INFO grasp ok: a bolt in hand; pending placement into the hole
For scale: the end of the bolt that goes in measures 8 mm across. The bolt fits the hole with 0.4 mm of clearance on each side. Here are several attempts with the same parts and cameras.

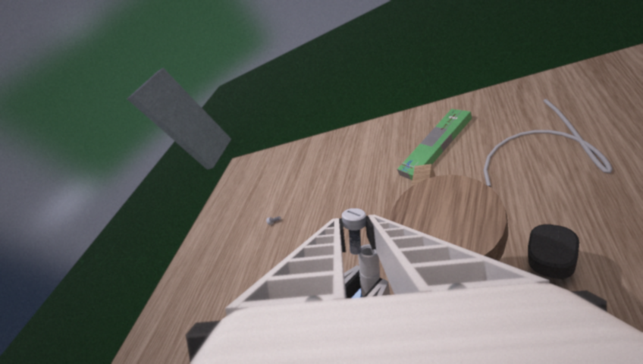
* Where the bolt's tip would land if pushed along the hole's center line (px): (355, 255)
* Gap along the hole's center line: 3.0 mm

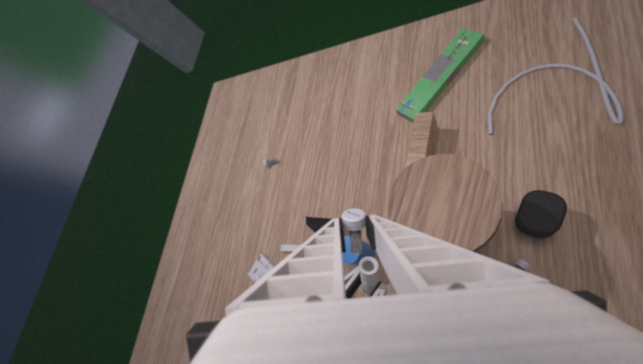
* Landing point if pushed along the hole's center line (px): (359, 268)
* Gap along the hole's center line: 25.7 mm

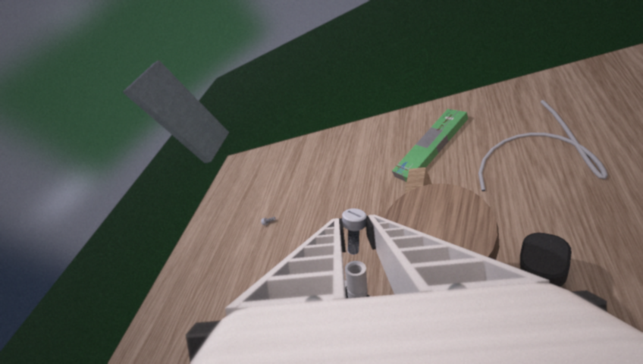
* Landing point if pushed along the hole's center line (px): (354, 263)
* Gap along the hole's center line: 10.7 mm

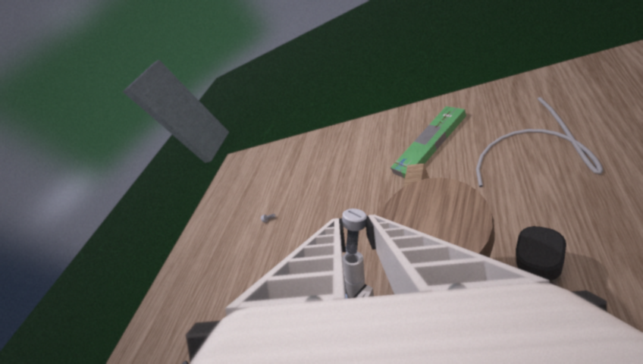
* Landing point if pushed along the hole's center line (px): (352, 259)
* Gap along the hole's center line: 7.0 mm

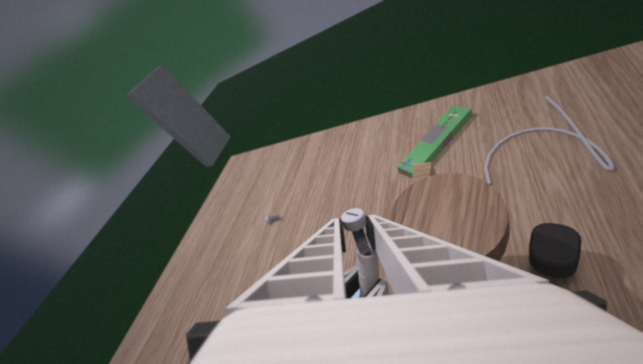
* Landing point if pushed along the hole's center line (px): (364, 251)
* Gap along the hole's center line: 0.9 mm

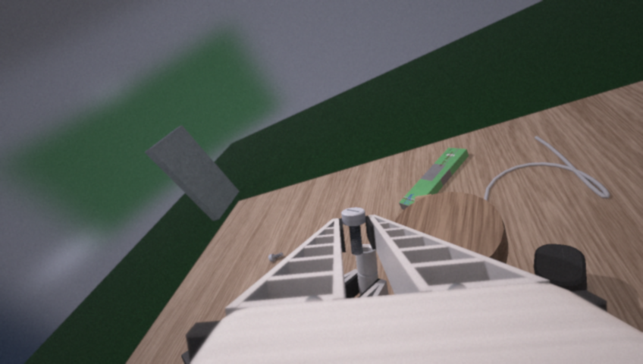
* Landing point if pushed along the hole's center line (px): (357, 255)
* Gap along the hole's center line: 1.8 mm

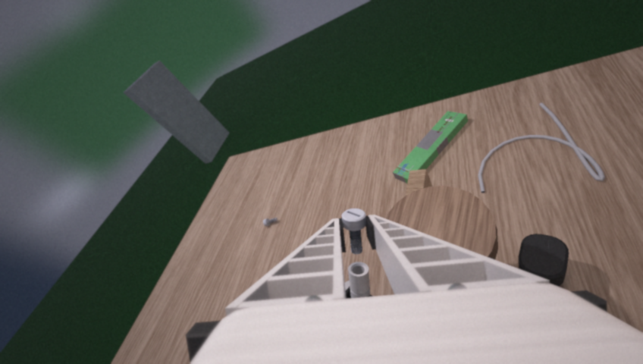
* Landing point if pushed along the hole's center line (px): (358, 268)
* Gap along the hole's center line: 15.6 mm

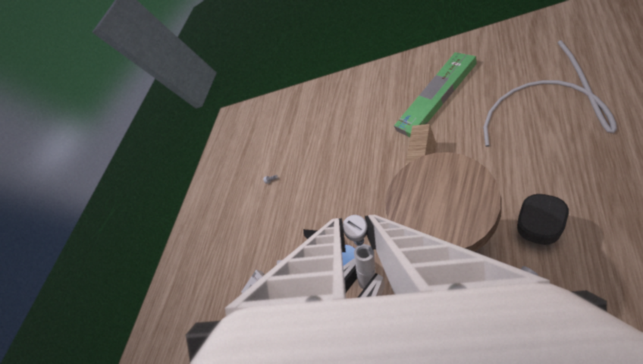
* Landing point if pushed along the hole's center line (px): (359, 248)
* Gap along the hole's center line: 8.4 mm
